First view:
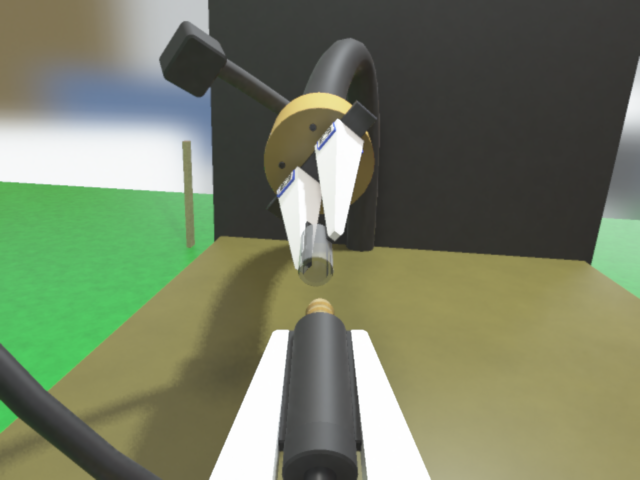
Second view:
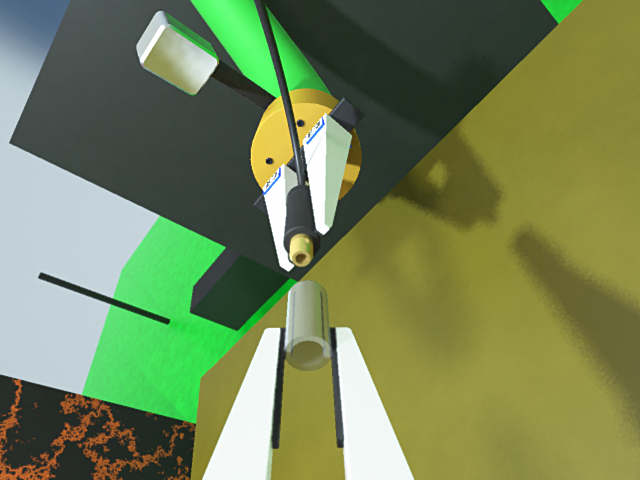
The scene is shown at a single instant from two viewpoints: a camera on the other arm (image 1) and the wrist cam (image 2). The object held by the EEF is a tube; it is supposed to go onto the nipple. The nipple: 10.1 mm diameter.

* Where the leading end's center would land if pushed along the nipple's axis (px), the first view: [315, 312]
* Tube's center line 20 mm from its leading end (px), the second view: [307, 332]
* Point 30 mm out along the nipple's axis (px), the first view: [320, 263]
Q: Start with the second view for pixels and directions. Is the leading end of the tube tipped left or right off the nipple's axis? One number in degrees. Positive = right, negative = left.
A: 0.0
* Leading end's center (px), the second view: [307, 296]
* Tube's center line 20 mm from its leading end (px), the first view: [316, 248]
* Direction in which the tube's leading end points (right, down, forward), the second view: [-0.02, -0.48, 0.88]
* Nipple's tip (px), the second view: [301, 258]
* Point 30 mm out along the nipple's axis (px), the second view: [300, 301]
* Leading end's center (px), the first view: [315, 272]
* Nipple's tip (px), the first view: [320, 307]
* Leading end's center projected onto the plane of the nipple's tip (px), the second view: [307, 258]
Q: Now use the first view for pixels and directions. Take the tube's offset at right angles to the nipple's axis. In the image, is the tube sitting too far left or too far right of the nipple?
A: Left
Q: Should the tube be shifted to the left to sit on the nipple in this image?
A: No
